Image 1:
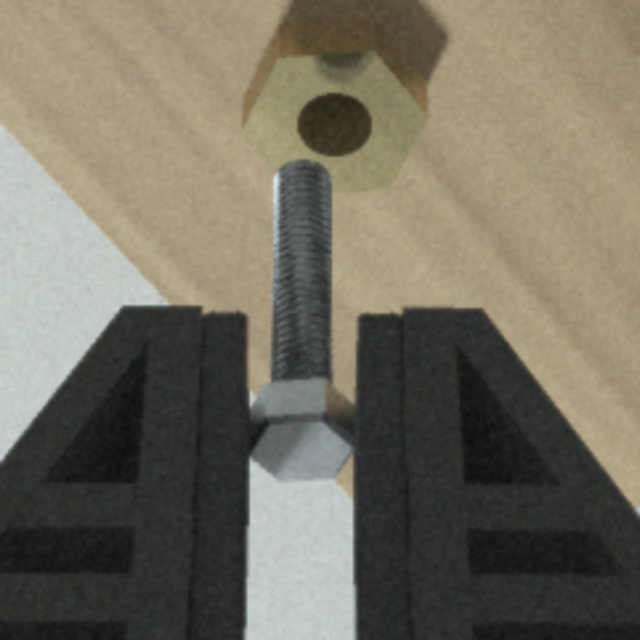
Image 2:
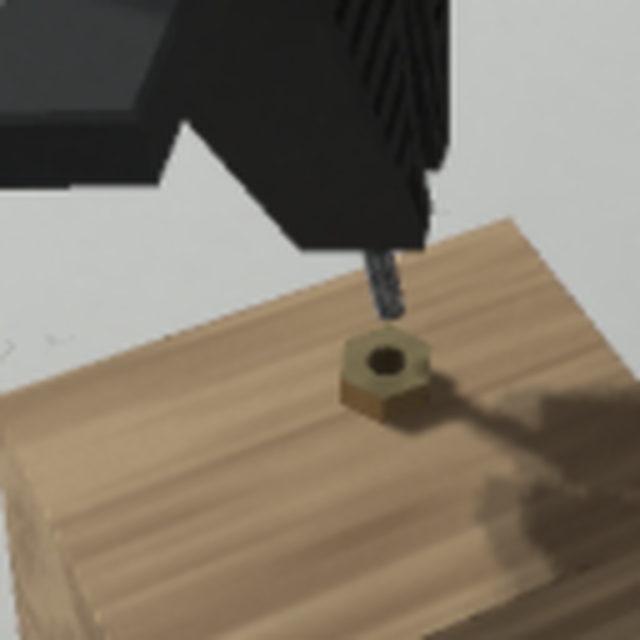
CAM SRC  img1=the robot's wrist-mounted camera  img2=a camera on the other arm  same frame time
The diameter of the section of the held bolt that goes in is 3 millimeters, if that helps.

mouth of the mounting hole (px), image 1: (334, 125)
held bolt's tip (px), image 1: (303, 178)
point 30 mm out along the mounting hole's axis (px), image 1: (325, 496)
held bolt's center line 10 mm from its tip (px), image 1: (302, 321)
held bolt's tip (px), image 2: (390, 311)
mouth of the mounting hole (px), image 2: (386, 361)
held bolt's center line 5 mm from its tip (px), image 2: (382, 275)
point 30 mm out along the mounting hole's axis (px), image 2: (393, 129)
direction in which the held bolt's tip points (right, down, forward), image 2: [0.11, 0.81, 0.57]
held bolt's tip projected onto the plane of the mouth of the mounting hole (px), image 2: (389, 349)
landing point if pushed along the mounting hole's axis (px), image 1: (305, 123)
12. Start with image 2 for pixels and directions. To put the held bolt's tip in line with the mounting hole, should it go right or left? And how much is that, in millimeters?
0 mm
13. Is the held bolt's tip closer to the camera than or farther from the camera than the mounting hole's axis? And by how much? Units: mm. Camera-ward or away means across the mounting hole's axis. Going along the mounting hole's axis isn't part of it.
2 mm farther
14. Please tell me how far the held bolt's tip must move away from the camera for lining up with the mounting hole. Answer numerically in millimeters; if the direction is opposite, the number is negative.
-2
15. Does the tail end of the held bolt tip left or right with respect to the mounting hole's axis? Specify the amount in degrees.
10.6° left
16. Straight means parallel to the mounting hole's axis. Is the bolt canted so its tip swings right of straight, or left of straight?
Right
